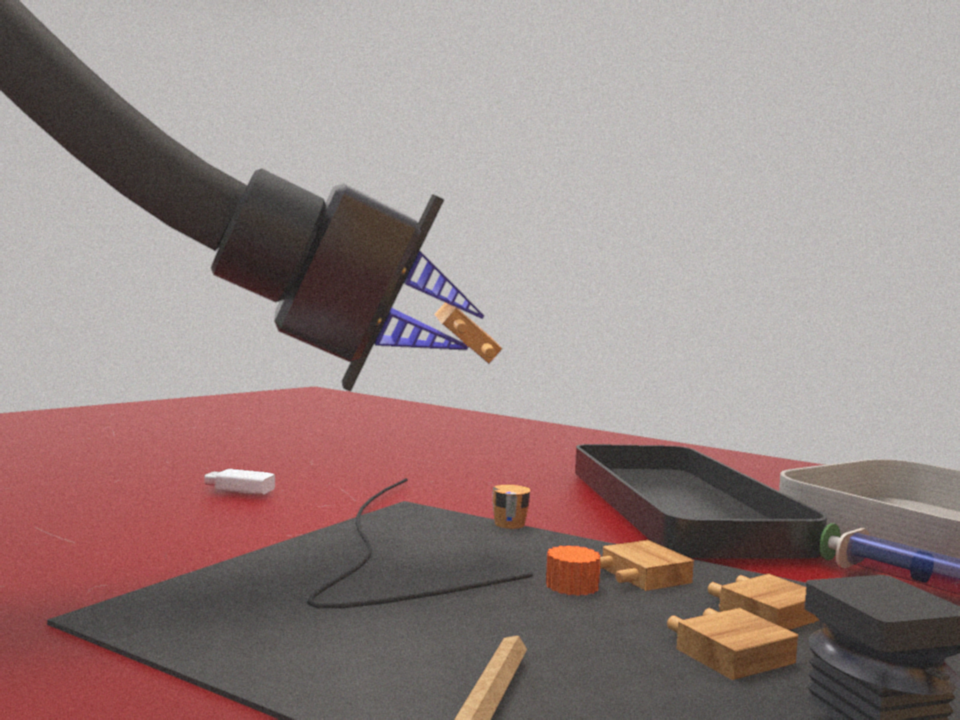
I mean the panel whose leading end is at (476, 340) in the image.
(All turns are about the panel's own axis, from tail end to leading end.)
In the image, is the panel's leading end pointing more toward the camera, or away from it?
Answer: toward
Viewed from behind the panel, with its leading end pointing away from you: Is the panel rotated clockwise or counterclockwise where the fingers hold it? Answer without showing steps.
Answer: counterclockwise
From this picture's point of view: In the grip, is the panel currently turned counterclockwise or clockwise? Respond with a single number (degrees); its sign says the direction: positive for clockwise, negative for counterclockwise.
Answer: 15
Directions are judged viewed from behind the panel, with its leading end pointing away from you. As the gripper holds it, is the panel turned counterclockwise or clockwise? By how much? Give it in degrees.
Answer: 15 deg counterclockwise
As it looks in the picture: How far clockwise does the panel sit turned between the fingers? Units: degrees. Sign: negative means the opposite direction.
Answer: 15
